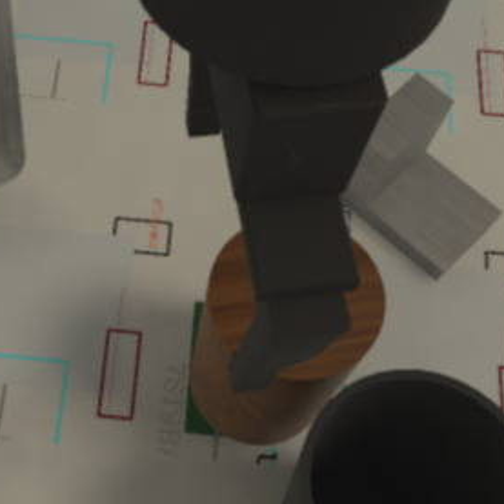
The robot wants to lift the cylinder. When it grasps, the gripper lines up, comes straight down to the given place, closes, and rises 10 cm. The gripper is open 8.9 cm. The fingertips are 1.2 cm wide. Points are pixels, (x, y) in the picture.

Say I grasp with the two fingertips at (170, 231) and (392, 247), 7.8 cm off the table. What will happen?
A finger catches its edge, and pushes it aside.
